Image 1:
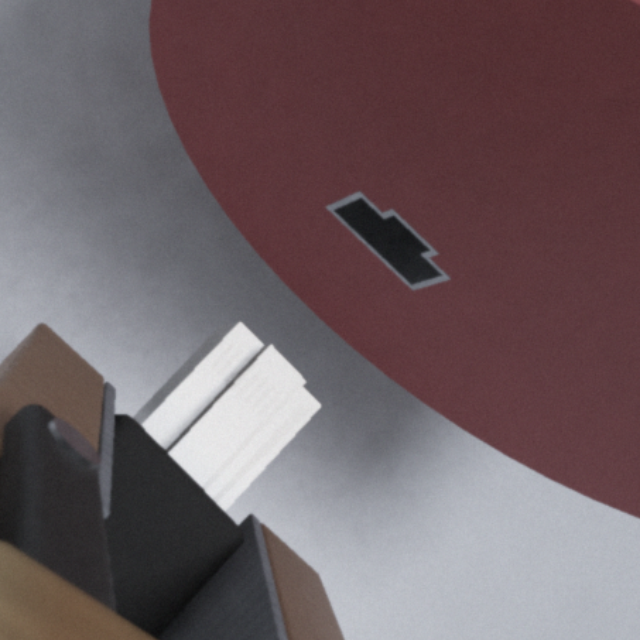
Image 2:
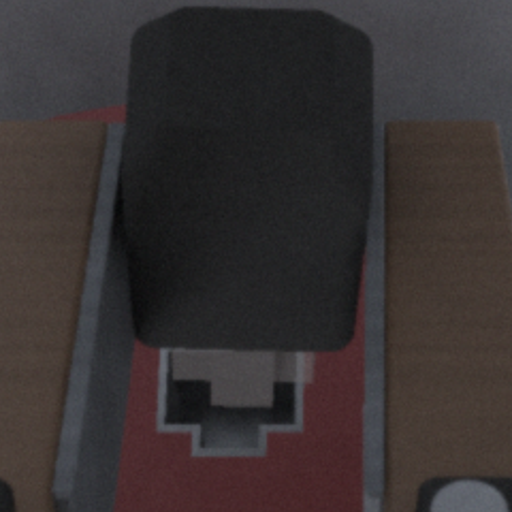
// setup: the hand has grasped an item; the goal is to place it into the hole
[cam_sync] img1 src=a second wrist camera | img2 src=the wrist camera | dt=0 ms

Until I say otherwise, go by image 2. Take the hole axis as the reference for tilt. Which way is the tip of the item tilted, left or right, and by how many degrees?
Left, 4 degrees

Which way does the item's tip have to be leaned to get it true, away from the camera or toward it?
Away

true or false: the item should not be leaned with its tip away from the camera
false

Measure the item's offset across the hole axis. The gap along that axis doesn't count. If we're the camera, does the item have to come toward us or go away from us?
away from us

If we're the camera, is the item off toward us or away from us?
toward us

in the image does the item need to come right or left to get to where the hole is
left

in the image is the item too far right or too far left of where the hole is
too far right

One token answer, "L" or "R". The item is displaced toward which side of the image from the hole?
R
